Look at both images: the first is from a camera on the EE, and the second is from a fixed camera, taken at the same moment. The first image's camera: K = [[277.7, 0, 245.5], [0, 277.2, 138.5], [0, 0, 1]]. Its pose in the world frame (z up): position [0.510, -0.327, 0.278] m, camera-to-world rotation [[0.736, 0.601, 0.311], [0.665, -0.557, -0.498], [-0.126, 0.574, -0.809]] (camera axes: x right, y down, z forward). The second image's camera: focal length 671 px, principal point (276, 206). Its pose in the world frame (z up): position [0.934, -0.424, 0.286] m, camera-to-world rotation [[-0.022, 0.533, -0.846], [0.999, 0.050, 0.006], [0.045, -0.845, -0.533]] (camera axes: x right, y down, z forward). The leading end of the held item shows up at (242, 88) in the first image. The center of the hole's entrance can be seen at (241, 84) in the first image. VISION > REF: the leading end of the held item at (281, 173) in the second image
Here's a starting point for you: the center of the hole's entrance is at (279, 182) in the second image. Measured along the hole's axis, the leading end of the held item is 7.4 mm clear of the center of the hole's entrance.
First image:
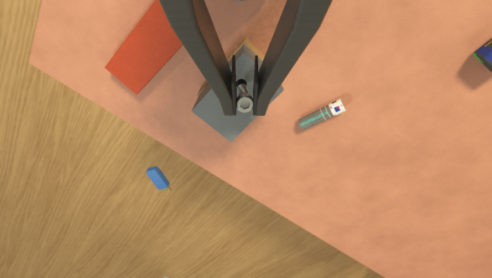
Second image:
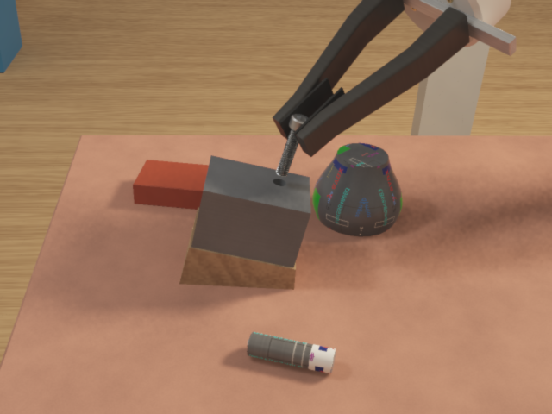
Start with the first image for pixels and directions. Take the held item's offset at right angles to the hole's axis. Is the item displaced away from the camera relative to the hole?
Yes
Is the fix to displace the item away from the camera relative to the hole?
No
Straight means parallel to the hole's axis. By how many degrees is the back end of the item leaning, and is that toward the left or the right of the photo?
3.2°, toward the right.
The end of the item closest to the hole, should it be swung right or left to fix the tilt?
It should be swung right.
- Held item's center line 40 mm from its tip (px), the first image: (244, 103)
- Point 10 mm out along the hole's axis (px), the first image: (241, 87)
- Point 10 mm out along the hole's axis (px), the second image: (283, 169)
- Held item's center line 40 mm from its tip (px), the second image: (300, 120)
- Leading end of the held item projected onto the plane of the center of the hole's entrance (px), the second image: (278, 183)
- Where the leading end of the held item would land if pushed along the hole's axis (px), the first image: (242, 85)
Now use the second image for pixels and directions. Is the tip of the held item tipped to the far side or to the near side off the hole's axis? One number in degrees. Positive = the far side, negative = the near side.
0.8
